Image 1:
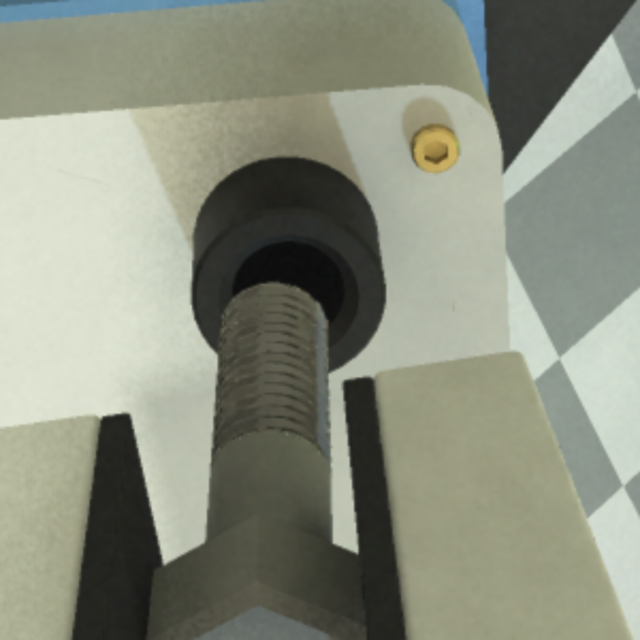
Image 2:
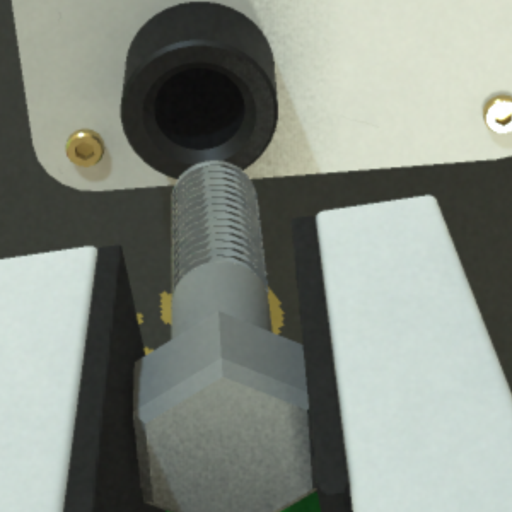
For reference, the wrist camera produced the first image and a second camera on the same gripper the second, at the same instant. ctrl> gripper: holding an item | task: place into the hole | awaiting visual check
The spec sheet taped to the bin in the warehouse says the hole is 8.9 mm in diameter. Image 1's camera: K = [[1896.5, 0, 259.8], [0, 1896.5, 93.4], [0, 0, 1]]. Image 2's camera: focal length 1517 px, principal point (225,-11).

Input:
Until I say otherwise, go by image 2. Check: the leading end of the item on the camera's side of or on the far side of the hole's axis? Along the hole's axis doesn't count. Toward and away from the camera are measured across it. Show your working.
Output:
Image 2: tip at (213,197), hole at (199,114)
Image 1: tip at (273,327), hole at (288,298)
Let g be the gap along the axis, d the offset away from image 2's camera, and s the offset to the right in image 2
s ≈ 1.4 mm
In image 2 it looks 7.6 mm out along the axis: 0.44 g + 0.9 d - 0.01 s = 7.6
In image 1 it looks 2.0 mm out along the axis: 0.47 g - 0.88 d - 0.05 s = 2.0
Solving: g = 10.6 mm, d = 3.3 mm
=> far side
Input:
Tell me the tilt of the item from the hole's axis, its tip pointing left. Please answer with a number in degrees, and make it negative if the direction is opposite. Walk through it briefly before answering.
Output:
Tip at (213,197)
30 mm back along its center line: (225,384)
If it were straight, that would be at (214,400)
The difference has a component of 10.6 px right
At about 13.72 px/mm, that's 10.6 / 13.72 = 0.8 mm
Its tail end leans asin(0.8 / 30) = 2° that way, so its tip points left
=> 2
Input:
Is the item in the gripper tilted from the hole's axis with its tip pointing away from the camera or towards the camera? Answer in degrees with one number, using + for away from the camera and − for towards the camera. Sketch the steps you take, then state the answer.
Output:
If it were straight, the item would be seen about 29° from end-on
It's seen about 27° from end-on
Its tail end leans 29 - 27 = 2° towards the camera, so its tip points away from the camera
=> 2
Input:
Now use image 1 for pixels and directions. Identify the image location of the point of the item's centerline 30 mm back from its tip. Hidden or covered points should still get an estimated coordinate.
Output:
(268,595)
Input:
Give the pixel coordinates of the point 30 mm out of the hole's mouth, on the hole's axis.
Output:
(299,518)
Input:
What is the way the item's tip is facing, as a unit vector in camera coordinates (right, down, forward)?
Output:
[0.02, -0.41, 0.91]
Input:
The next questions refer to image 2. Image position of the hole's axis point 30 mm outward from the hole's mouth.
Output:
(196,282)
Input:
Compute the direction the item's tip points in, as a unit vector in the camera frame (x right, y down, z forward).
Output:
[-0.03, -0.32, 0.95]
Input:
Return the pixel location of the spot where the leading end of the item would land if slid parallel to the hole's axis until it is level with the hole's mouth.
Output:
(213,144)
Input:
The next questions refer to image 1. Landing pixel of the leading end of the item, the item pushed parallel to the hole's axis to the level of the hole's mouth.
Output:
(271,261)
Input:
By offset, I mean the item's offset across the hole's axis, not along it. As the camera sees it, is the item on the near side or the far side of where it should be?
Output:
the near side
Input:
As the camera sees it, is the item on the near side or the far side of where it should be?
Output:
the near side
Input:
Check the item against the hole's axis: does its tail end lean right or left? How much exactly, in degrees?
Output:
left, 2°
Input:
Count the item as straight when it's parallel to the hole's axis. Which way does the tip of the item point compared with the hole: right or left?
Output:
Right
